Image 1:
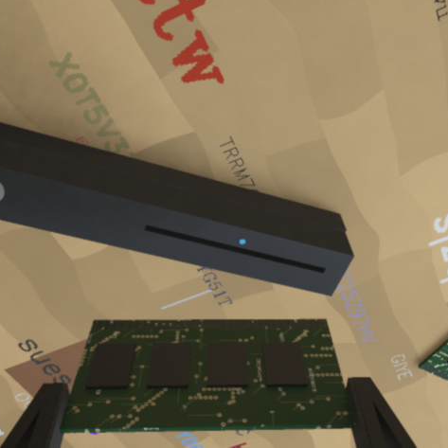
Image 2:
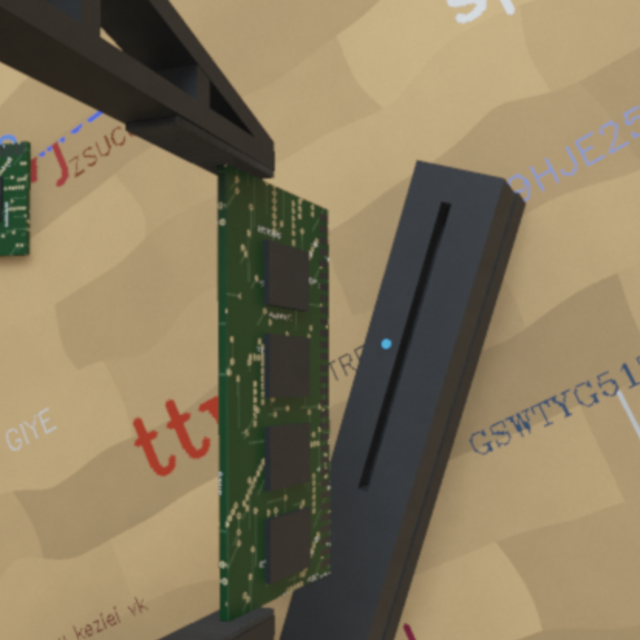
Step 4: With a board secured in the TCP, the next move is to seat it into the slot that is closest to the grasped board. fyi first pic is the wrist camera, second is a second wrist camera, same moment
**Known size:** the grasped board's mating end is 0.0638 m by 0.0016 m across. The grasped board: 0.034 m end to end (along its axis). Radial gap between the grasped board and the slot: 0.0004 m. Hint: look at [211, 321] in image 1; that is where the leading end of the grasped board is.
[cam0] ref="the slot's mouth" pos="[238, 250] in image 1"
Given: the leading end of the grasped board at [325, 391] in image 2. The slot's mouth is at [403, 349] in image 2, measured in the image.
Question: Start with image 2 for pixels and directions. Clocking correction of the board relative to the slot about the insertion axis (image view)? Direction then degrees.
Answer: CW 17 deg

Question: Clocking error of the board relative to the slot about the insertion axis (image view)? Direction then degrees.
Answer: CCW 17 deg

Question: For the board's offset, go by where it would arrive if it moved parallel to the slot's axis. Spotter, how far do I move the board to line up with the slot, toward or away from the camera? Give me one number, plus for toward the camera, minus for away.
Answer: +3 mm

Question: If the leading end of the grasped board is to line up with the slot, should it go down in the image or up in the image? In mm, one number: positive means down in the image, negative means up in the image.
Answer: -10

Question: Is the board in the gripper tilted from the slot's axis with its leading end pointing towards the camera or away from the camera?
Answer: Towards

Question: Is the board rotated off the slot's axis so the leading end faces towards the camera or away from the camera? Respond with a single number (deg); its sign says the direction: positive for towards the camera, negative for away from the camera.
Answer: 3
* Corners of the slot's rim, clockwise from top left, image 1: [147, 225], [325, 268], [322, 273], [145, 230]
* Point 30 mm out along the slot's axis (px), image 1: [243, 313]
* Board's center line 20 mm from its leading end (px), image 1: [210, 378]
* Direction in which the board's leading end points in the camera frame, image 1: [-0.04, -0.47, 0.88]
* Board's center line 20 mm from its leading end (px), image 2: [270, 392]
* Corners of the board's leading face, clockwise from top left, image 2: [321, 217], [329, 216], [330, 565], [322, 564]
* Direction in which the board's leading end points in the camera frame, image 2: [0.41, -0.01, 0.91]
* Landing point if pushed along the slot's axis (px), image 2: [388, 391]
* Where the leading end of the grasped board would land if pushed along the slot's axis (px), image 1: [211, 241]

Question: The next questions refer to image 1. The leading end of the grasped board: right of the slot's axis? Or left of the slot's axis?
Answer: Left

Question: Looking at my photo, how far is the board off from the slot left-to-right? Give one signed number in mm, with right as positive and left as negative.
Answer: -9 mm
